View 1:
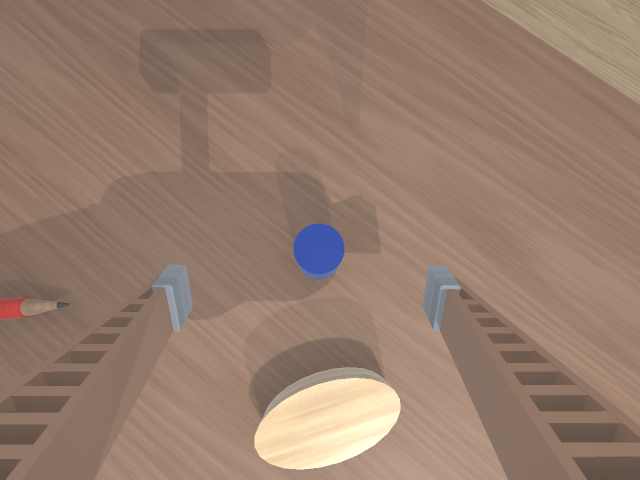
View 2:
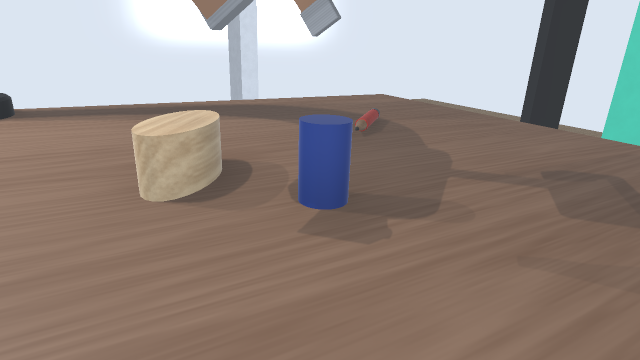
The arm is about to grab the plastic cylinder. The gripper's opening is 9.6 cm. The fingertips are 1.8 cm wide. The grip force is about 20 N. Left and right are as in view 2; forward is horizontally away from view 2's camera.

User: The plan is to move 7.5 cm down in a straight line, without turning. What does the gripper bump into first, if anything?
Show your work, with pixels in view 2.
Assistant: Path of the gripper's tip: [290, 22] to [289, 163]
Height above the table: 9.1 cm to 1.6 cm
Nothing is in the way.
Answer: Nothing
